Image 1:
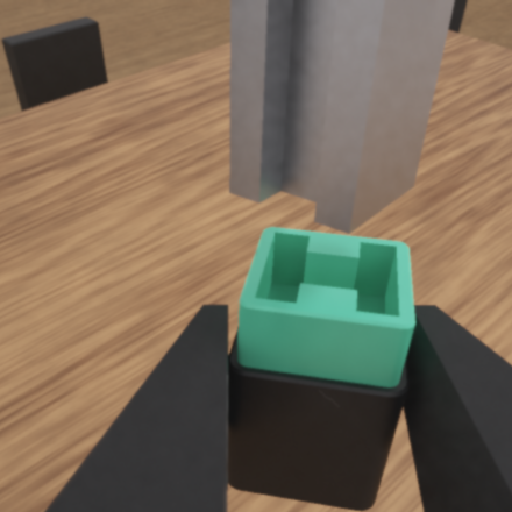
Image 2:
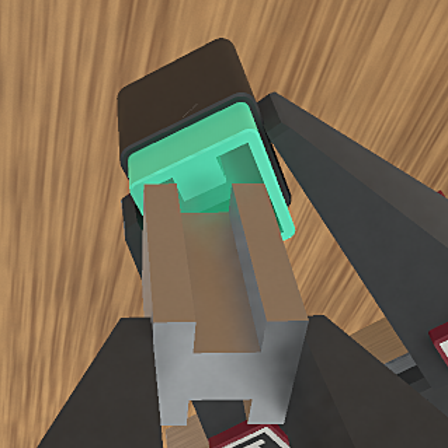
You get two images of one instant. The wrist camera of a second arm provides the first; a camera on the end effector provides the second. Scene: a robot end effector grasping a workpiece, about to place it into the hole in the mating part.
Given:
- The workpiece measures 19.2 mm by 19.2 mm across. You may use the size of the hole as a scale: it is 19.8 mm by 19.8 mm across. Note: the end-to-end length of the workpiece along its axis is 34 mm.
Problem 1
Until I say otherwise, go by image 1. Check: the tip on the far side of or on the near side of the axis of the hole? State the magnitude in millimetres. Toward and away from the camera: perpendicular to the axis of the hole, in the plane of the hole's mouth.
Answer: 3.8 mm to the far side

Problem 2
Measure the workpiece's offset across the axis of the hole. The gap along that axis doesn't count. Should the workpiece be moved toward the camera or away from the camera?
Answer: toward the camera

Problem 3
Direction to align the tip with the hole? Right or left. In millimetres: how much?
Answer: 2.7 mm right

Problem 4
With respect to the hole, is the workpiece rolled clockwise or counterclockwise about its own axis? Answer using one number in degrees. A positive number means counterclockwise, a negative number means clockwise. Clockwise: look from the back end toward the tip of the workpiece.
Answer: -27

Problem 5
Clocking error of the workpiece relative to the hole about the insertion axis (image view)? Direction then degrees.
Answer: CW 27 deg
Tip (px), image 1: (323, 189)
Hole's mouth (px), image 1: (330, 270)
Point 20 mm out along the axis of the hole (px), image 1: (350, 135)
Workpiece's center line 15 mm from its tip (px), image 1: (336, 77)
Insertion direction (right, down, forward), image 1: [-0.03, 0.77, 0.63]
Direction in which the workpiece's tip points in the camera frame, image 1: [-0.02, 0.78, 0.63]
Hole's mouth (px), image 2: (215, 212)
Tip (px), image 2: (199, 235)
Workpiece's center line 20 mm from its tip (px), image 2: (212, 310)
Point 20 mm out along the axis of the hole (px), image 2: (230, 278)
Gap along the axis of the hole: 10.8 mm
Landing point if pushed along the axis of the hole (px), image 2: (193, 202)
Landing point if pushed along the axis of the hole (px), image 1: (315, 255)
